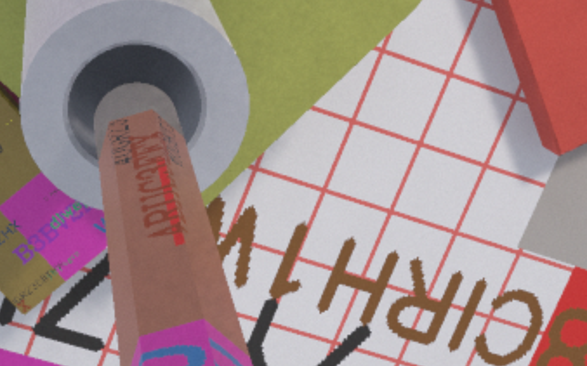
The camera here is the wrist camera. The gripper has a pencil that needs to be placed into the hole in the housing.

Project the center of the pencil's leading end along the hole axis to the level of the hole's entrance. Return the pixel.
[134, 115]
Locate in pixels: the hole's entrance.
[135, 109]
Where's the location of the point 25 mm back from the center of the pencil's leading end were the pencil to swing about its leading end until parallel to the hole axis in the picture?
[152, 205]
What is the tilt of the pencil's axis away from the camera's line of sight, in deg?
21
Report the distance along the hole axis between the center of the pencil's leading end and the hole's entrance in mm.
1 mm
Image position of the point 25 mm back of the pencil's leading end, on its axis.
[152, 205]
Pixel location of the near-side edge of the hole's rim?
[122, 47]
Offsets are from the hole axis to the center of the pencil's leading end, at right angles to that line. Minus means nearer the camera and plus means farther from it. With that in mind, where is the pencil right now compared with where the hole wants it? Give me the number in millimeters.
+1 mm
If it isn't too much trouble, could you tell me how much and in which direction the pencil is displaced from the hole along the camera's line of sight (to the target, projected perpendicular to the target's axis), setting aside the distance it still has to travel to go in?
1 mm away from the camera
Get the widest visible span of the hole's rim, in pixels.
135
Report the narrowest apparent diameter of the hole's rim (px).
125
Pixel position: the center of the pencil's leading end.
[135, 119]
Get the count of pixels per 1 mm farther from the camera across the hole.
7.4
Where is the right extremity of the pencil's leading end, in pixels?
[168, 112]
